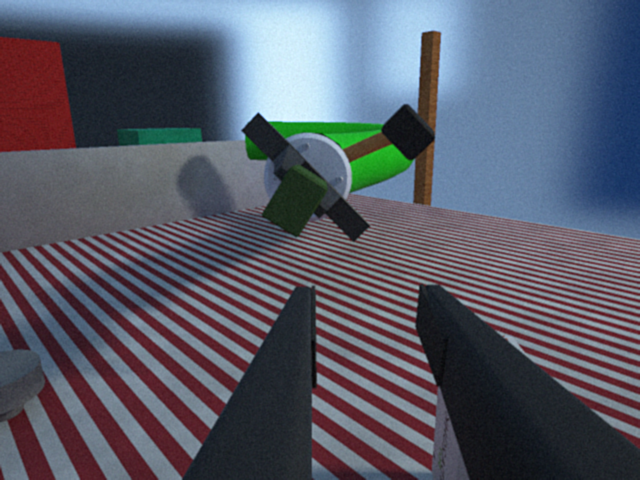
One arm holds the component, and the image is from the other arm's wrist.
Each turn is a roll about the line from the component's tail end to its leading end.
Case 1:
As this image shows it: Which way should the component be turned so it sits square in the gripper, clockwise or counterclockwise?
clockwise
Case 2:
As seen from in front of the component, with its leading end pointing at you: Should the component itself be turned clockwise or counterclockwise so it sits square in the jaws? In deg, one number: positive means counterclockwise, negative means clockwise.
-13
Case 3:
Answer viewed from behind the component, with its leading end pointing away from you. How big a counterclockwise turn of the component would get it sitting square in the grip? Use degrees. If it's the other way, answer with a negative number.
13
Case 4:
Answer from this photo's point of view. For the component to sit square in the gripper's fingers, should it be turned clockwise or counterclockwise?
clockwise
